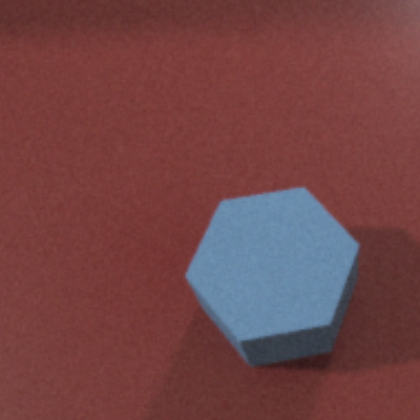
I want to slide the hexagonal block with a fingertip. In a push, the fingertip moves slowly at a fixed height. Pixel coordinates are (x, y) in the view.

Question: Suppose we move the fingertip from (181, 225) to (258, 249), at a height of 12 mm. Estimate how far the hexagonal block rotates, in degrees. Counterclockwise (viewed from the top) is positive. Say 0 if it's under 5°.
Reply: -13
